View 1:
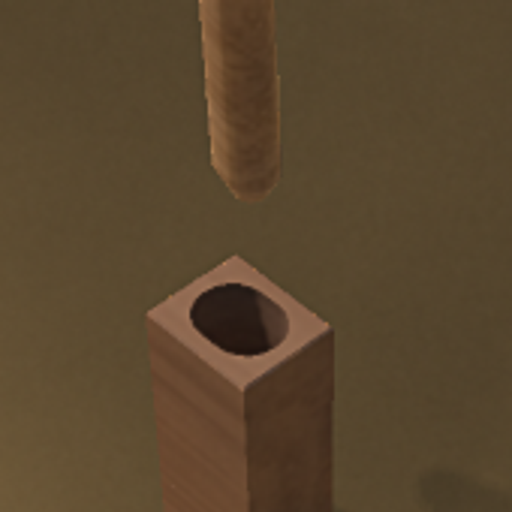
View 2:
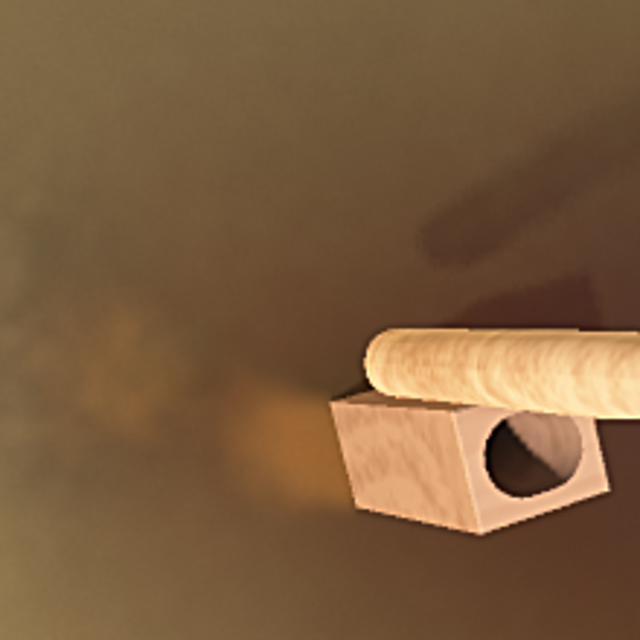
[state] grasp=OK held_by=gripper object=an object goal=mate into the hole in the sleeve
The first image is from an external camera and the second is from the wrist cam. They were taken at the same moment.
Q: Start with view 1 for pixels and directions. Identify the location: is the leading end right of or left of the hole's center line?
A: right
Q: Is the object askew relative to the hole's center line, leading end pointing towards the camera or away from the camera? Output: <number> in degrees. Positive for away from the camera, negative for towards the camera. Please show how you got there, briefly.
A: If it were straight, the object would be seen about 48° from end-on
It's seen about 48° from end-on
Its tail end leans 48 - 48 = 0°
=> 0
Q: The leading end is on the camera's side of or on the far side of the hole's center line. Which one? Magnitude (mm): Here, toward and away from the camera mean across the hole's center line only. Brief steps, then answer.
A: View 1: leading end at [248, 186], hole at [239, 319]
View 2: leading end at [399, 361], hole at [534, 452]
Let g be the gap along the axis, d the offset away from view 1's camera, and s the offset to the right in view 1
s ≈ 2.1 mm
In view 1 it looks 19.5 mm out along the axis: 0.7 g + 0.71 d = 19.5
In view 2 it looks -18.9 mm out along the axis: 0.44 g - 0.85 d + 0.29 s = -18.9
Solving: g = 3.0 mm, d = 24.5 mm
=> 24.5 mm to the far side
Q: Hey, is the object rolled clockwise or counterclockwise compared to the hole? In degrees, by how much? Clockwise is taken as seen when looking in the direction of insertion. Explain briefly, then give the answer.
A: Across its leading end, its midline runs from [232, 192] to [263, 180]
Matched to the hole, that would run from [235, 195] to [261, 178]
So it's rolled about 15° clockwise
=> 15 degrees clockwise
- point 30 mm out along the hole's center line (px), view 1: [232, 157]
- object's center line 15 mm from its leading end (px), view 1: [243, 106]
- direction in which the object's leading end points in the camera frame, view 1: [0.01, 0.56, 0.83]
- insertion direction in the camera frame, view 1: [-0.01, 0.56, 0.83]
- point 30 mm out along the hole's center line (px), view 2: [638, 463]
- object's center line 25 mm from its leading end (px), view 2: [474, 366]
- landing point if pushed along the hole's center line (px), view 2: [391, 361]
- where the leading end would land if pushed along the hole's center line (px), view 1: [248, 201]
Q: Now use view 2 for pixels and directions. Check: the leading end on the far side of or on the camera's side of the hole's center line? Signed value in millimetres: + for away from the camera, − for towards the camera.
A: -21.9
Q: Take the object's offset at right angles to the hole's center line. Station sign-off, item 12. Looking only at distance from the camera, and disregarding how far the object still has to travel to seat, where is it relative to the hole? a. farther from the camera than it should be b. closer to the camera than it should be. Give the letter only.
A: b
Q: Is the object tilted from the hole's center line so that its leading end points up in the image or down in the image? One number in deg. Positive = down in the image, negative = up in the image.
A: -1
